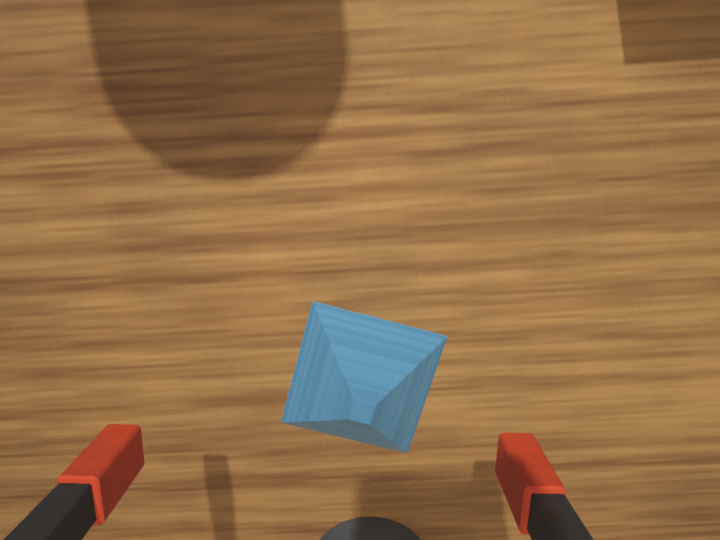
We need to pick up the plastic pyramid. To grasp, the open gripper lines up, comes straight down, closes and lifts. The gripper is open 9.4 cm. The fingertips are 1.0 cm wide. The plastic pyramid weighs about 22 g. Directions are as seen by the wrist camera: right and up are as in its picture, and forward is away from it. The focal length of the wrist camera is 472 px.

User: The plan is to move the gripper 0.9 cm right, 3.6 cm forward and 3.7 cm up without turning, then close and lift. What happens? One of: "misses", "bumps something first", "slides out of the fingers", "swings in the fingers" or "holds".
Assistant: misses

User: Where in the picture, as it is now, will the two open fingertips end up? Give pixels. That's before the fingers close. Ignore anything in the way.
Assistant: (219, 298) and (493, 303)

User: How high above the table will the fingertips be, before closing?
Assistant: 1.1 cm

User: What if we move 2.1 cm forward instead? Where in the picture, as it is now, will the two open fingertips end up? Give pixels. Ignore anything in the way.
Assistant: (174, 420) and (476, 426)

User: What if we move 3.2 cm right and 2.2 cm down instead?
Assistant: (262, 527) and (615, 535)
